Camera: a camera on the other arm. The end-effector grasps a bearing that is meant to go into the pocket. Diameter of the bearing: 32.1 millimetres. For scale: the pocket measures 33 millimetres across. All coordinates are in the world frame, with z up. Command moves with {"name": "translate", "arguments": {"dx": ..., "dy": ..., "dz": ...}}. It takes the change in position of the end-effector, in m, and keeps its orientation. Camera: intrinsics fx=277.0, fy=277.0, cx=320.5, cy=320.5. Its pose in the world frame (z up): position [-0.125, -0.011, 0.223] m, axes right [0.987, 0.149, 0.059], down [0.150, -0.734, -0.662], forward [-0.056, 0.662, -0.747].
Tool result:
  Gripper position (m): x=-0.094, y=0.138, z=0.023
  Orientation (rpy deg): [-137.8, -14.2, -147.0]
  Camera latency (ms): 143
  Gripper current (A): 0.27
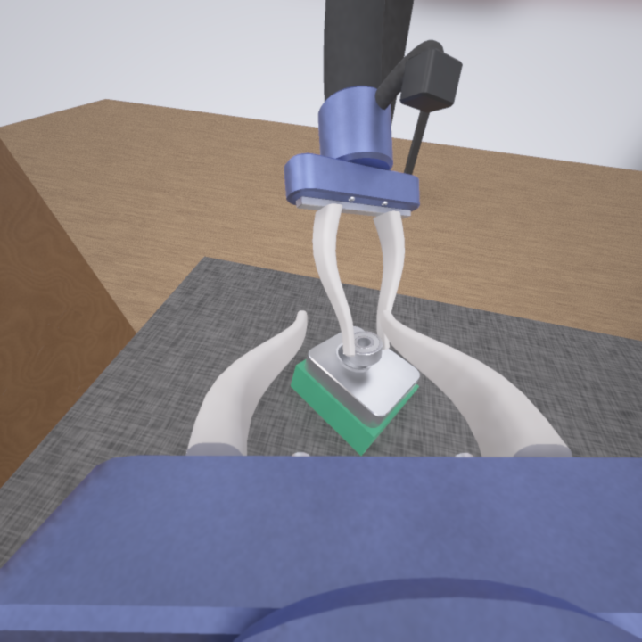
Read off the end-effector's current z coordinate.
0.023 m
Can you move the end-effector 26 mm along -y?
{"name": "translate", "arguments": {"dx": 0.000, "dy": -0.026, "dz": 0.000}}
